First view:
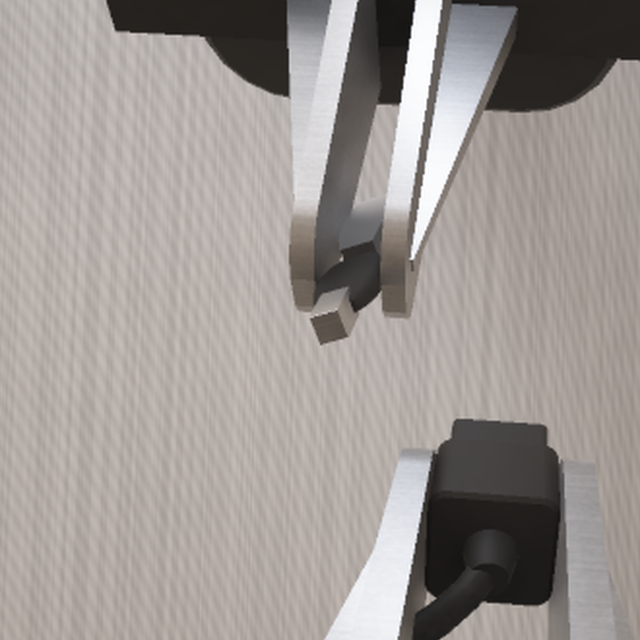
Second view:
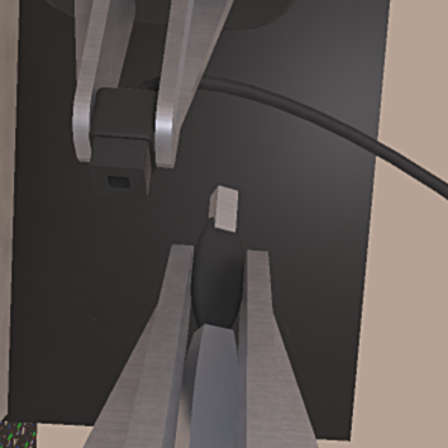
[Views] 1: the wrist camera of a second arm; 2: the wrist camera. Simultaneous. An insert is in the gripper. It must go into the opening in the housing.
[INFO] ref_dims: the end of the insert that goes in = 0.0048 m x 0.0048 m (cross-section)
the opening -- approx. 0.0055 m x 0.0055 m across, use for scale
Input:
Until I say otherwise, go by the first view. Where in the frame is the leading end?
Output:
(328, 327)
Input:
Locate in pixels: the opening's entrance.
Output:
(497, 462)
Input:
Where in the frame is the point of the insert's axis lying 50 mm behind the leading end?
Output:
(374, 235)
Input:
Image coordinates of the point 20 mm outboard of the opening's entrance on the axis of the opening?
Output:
(501, 404)
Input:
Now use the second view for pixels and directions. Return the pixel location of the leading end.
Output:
(224, 193)
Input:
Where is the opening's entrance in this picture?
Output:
(118, 182)
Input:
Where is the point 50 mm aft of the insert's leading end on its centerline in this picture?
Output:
(207, 410)
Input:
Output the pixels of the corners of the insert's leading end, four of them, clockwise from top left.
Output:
(218, 185), (238, 190), (229, 200), (210, 195)
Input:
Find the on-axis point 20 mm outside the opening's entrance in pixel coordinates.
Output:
(108, 251)
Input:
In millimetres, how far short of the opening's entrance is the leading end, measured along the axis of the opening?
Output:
10.7 mm
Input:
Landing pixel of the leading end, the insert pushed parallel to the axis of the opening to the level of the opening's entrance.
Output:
(227, 154)
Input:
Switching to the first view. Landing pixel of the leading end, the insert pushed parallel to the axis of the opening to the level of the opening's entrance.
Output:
(315, 355)
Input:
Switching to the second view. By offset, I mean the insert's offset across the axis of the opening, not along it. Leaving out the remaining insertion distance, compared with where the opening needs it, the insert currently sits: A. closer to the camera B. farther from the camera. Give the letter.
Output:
A
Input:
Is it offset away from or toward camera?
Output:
Toward
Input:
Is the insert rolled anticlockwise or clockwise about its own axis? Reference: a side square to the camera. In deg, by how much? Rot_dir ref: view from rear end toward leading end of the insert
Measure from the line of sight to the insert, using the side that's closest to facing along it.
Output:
Hard to tell from this view: probably between 30° clockwise and 1° clockwise. I'd look again from closer, or from another side.
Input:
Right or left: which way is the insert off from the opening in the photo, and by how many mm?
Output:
Right, 25.5 mm
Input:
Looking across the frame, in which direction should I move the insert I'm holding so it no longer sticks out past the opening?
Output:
To the left.
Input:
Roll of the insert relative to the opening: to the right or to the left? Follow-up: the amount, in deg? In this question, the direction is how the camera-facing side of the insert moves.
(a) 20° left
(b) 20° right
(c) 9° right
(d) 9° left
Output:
b
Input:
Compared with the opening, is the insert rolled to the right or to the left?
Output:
right
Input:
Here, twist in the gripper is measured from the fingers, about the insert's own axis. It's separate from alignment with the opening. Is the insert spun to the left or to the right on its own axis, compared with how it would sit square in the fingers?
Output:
right
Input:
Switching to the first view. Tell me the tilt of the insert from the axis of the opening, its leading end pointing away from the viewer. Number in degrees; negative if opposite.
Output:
-1
